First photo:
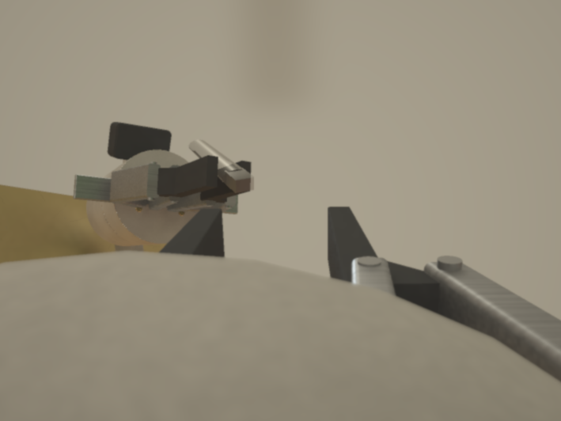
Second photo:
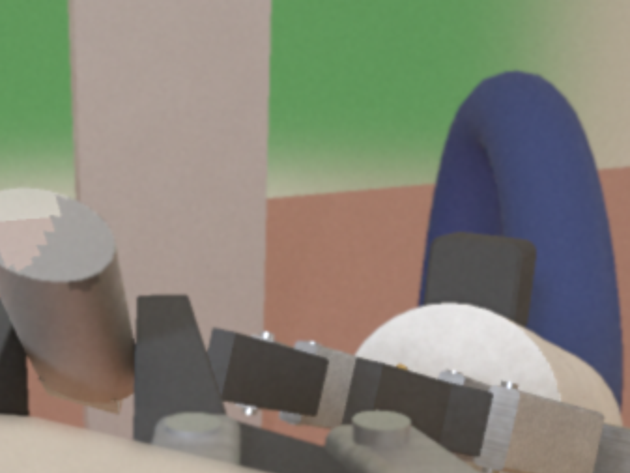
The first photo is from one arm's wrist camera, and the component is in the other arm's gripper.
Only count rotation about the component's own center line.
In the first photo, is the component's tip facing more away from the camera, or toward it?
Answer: Toward
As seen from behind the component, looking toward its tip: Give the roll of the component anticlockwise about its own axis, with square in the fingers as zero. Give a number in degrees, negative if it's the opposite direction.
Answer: -16.5
